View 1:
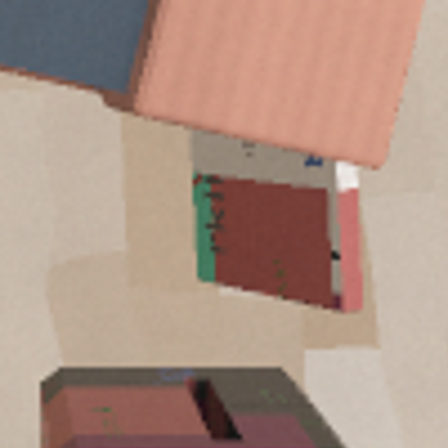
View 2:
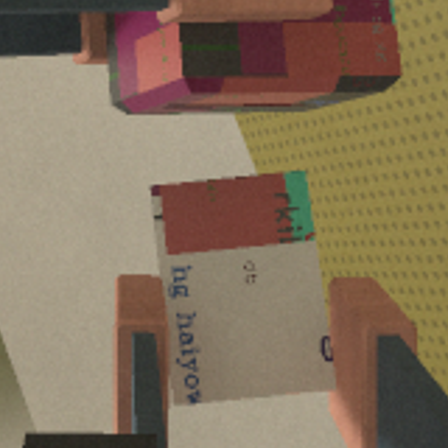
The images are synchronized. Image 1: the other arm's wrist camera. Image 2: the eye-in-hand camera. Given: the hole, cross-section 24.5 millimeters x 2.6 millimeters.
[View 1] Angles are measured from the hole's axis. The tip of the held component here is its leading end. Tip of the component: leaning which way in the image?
Right
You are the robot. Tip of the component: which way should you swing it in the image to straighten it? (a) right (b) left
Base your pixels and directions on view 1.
b
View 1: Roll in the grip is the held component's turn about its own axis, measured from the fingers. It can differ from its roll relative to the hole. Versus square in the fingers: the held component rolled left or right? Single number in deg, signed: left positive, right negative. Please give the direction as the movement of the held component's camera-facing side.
-3
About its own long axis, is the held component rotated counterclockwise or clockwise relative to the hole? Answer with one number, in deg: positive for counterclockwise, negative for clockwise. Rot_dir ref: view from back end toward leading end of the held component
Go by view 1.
25
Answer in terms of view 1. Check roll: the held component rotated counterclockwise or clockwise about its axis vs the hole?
counterclockwise
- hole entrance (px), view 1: (211, 407)
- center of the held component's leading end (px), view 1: (275, 294)
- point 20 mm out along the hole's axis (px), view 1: (211, 192)
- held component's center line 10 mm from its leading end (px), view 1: (270, 186)
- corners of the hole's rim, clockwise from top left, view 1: (182, 378), (208, 378), (244, 441), (213, 441)
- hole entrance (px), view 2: (238, 105)
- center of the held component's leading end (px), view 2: (227, 178)
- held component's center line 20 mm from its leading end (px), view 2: (244, 312)
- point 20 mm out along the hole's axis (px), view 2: (250, 240)
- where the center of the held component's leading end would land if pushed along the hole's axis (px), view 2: (221, 110)
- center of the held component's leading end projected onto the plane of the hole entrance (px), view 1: (274, 407)
